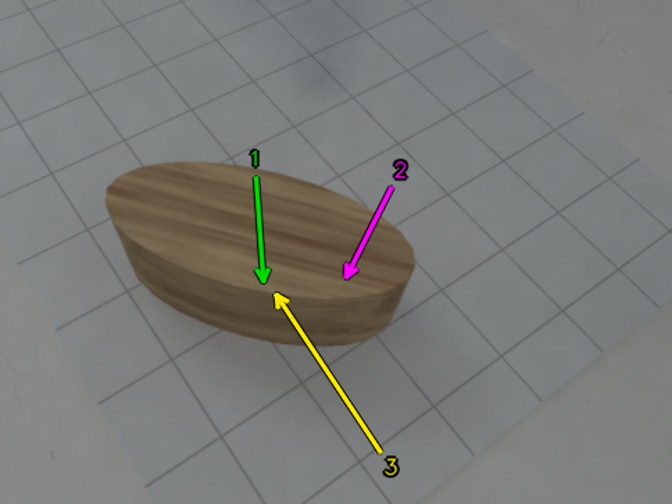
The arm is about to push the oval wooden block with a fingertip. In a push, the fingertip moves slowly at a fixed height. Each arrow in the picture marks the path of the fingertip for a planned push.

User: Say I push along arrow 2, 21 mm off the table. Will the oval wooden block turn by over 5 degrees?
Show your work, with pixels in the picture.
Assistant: The push goes from (391, 188) to (346, 276).
In the picture, it goes mostly down.
The center of mass is at (259, 257). Projected to the push's height, it's at (259, 252).
The push's line passes right of the center of mass.
Pushing down, right of the center of mass, turns it clockwise.
Answer: Yes
